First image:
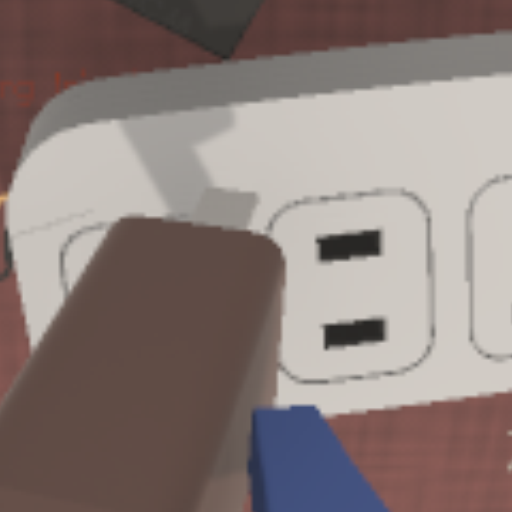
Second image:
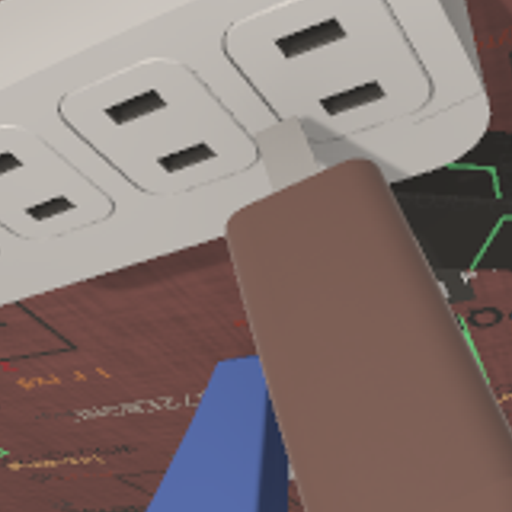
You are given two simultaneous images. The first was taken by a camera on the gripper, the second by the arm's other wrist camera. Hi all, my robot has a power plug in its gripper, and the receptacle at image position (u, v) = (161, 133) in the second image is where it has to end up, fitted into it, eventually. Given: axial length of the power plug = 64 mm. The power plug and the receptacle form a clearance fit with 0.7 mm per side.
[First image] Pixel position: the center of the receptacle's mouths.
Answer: [352, 290]
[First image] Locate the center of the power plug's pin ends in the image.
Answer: [231, 238]
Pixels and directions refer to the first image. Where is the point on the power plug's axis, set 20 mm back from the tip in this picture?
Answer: [191, 328]
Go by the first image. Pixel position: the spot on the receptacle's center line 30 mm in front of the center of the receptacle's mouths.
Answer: [396, 409]
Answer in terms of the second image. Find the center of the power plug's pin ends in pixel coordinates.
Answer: [292, 158]
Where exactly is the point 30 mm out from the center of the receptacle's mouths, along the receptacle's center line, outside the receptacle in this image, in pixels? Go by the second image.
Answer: [146, 326]
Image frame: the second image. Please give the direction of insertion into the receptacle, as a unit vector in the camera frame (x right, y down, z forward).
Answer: [-0.08, -0.80, 0.59]
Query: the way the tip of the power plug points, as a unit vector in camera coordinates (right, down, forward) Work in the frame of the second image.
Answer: [-0.30, -0.62, 0.72]
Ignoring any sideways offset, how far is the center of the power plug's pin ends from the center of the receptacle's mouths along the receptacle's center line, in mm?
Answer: 3 mm
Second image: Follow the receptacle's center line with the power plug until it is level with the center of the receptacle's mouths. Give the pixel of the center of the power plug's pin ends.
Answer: [292, 141]
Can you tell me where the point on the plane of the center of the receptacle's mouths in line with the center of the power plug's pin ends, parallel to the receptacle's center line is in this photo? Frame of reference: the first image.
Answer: [229, 229]
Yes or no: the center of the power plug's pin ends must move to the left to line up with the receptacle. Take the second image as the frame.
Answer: Yes
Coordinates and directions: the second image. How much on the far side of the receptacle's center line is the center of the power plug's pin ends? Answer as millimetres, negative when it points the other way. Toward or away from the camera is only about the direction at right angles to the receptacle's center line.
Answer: 1
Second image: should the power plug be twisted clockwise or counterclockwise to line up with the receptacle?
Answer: counterclockwise
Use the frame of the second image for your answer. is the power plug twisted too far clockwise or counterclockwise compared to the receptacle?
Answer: clockwise
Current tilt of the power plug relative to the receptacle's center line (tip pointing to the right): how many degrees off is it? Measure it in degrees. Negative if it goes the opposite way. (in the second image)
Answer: -11.1
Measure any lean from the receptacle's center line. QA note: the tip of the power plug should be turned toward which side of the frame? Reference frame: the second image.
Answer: Right
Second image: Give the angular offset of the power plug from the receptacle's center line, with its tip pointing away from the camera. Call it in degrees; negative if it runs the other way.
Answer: 14.3
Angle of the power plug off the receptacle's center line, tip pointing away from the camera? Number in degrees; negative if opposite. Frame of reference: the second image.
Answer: 14.3
